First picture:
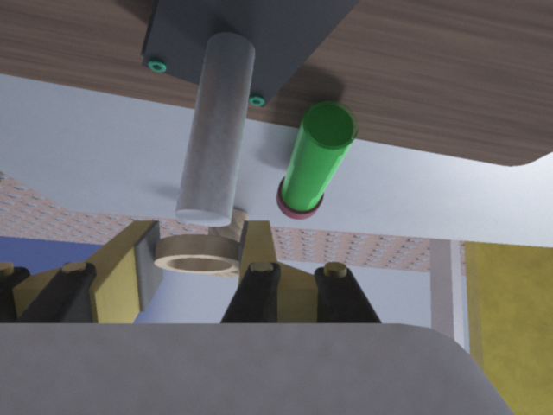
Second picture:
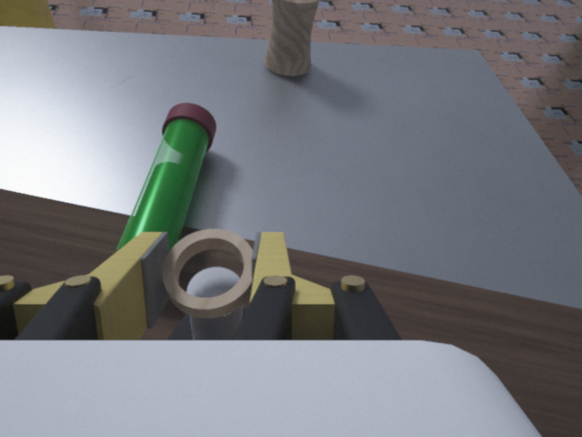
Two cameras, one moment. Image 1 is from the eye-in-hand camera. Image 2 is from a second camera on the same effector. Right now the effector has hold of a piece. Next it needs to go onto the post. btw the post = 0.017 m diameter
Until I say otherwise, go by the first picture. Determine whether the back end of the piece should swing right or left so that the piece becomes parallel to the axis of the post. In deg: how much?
Left, 6 degrees
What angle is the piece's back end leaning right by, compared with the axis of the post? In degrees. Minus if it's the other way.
+6
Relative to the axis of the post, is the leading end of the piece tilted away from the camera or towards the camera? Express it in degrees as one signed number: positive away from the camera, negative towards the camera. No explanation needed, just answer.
+3
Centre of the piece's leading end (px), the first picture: (200, 245)
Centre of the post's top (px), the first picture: (202, 218)
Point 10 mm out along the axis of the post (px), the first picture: (197, 250)
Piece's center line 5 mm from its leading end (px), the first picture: (199, 262)
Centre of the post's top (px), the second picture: (215, 291)
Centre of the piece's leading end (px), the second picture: (212, 276)
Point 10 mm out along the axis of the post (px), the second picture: (215, 273)
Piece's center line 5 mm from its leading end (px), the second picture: (209, 267)
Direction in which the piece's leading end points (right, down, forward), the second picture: [0.00, 0.62, 0.78]
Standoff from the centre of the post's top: 0.0085 m
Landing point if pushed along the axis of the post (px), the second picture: (212, 291)
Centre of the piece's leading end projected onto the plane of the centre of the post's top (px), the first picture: (205, 218)
